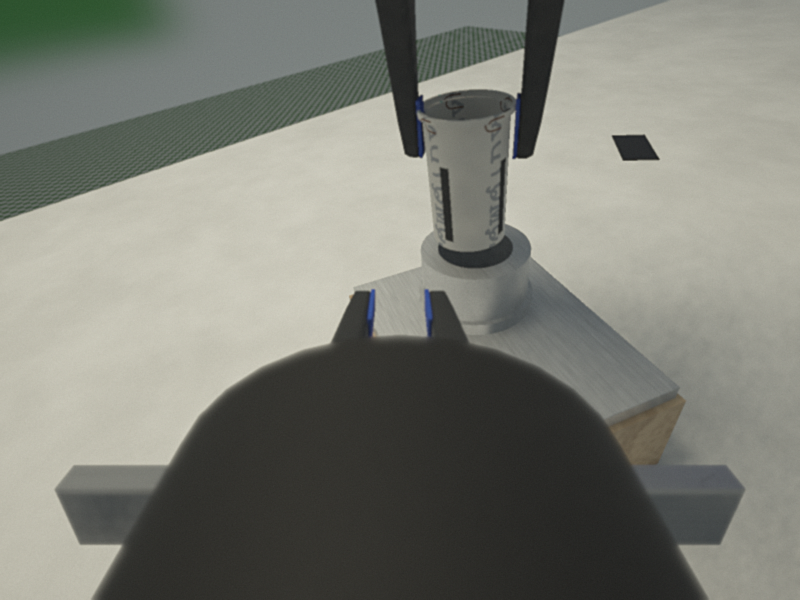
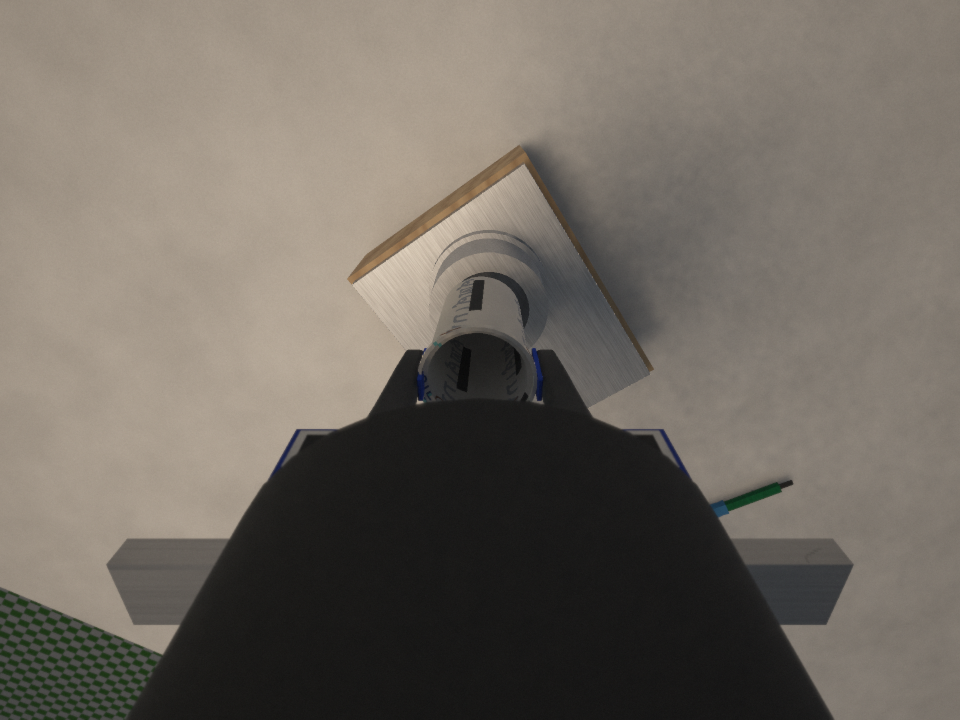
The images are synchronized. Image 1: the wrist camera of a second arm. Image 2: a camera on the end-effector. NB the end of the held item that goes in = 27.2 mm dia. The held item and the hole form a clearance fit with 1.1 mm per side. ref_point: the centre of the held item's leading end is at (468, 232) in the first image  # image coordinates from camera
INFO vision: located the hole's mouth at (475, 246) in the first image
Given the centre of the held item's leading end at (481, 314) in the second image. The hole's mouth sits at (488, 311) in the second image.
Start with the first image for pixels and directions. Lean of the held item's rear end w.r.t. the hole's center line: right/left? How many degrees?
Left, 1.1 degrees
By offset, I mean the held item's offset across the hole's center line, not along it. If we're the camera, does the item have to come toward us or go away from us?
toward us
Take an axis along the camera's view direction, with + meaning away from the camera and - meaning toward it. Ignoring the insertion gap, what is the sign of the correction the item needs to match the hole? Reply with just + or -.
-
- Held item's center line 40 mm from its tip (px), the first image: (466, 129)
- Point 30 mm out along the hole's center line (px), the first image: (475, 175)
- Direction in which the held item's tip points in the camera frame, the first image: [0.11, 0.77, 0.63]
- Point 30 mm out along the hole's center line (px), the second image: (489, 346)
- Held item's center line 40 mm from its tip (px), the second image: (478, 367)
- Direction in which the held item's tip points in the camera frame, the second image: [0.03, -0.45, 0.89]
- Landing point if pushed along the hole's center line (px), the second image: (481, 308)
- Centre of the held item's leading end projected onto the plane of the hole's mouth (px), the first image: (468, 244)
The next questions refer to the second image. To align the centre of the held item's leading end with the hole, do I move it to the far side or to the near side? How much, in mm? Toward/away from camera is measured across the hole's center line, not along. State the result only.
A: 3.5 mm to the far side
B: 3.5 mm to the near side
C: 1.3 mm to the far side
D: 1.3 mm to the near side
C
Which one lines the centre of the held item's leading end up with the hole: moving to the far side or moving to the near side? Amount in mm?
Far side, 1.3 mm
